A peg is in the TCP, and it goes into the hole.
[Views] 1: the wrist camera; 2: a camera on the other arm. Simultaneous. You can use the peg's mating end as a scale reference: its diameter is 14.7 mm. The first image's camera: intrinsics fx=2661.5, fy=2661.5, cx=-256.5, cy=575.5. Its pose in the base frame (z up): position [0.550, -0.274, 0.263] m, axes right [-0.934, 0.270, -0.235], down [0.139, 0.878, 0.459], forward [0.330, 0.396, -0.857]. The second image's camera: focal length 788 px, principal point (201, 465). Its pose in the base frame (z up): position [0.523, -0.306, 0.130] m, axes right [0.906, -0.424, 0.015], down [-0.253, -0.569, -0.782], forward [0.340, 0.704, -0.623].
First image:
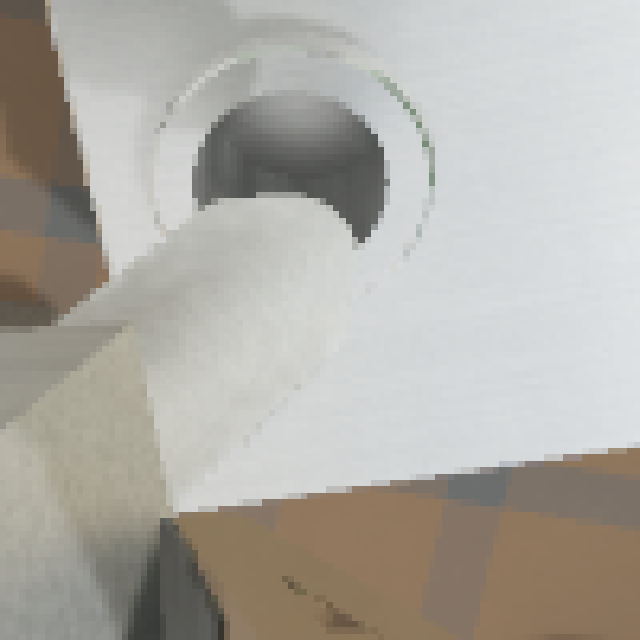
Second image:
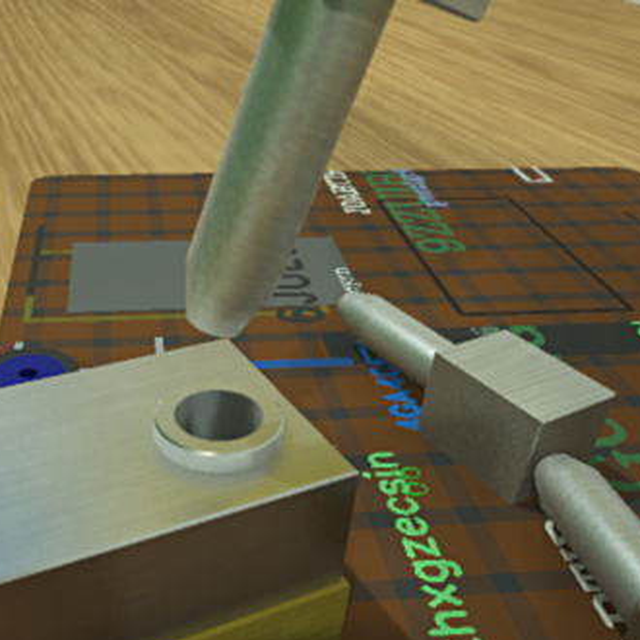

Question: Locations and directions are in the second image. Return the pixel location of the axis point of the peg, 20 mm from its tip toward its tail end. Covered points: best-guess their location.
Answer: (257, 203)
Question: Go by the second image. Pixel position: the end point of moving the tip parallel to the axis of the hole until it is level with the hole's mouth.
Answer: (209, 419)
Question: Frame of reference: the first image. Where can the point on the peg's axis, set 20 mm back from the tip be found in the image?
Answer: (193, 347)
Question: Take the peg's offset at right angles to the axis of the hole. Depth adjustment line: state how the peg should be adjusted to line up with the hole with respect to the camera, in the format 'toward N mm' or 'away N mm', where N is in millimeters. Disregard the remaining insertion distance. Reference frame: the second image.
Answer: away 1.5 mm
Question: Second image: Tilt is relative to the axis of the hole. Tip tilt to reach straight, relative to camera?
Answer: 5° away from the camera.
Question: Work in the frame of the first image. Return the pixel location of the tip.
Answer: (300, 252)
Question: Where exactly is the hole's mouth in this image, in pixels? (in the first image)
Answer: (289, 183)
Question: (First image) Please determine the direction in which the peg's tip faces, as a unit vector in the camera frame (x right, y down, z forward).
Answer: [0.53, -0.42, 0.73]
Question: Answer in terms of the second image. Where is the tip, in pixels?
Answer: (212, 323)
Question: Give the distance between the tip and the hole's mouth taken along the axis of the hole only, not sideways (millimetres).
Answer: 18.8 mm
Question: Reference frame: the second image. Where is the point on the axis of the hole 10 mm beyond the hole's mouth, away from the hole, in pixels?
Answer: (220, 365)
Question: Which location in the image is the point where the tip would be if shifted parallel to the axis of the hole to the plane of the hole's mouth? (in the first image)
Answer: (313, 171)
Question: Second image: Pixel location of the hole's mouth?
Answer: (218, 414)
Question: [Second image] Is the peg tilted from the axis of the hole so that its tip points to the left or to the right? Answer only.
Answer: Left
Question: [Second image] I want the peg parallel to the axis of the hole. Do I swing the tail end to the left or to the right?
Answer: Left
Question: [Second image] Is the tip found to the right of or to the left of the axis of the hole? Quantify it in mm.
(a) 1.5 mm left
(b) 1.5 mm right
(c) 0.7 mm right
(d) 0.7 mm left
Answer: a
